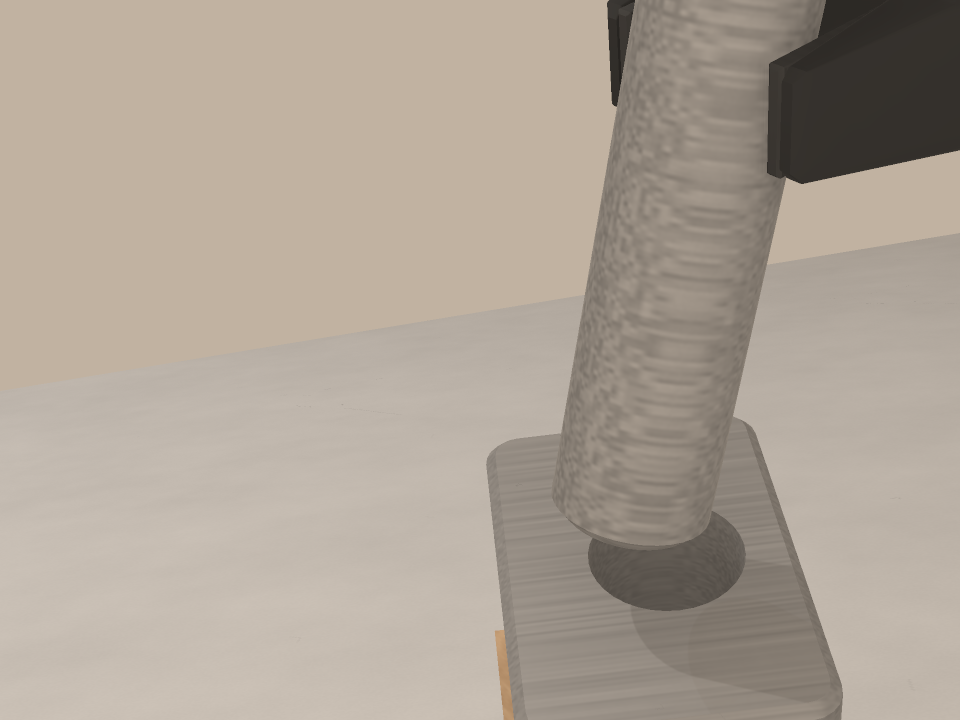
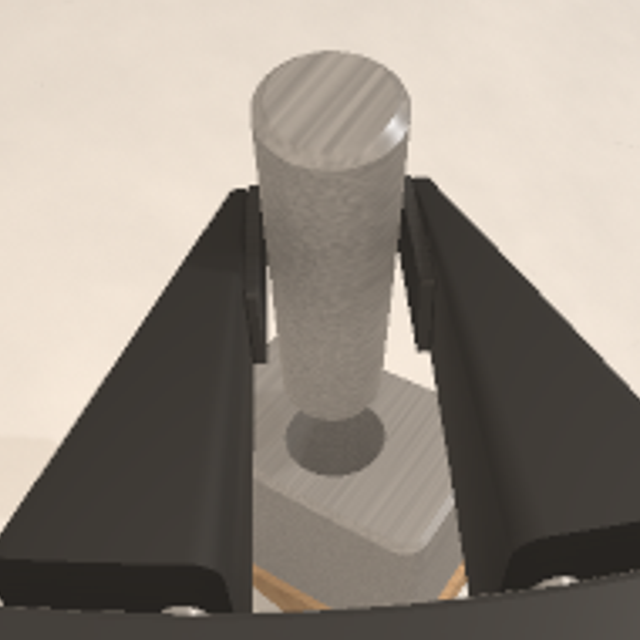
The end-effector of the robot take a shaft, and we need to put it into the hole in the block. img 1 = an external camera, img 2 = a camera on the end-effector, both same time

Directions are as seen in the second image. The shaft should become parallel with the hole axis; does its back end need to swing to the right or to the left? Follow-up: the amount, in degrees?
left, 1 deg
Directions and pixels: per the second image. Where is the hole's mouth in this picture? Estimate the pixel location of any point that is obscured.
[335, 436]
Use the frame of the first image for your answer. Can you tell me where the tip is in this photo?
[628, 514]
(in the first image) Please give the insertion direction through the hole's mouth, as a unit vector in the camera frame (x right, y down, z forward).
[0.09, 0.80, 0.59]
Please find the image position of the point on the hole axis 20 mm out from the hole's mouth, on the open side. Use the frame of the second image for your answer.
[332, 381]
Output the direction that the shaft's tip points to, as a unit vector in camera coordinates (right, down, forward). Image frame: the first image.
[-0.13, 0.90, 0.41]
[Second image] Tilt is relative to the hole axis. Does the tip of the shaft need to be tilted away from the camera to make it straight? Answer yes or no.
no
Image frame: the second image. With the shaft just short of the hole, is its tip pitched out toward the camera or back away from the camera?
Back away from the camera
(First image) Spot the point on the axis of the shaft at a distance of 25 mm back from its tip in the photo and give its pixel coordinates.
[659, 356]
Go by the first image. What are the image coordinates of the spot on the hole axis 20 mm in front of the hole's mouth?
[663, 451]
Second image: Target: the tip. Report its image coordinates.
[332, 378]
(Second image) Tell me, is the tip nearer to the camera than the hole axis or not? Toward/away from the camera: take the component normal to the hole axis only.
no
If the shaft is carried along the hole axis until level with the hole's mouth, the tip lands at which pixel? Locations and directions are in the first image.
[631, 578]
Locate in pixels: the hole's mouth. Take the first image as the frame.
[666, 553]
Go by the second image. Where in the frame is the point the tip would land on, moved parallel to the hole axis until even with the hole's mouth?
[333, 412]
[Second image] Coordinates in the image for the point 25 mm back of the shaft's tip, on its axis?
[332, 329]
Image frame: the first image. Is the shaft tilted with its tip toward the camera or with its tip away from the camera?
It's tilted 13° with its tip toward the camera.
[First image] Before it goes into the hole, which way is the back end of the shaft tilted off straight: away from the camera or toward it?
The back end is tilted 13° away from the camera.
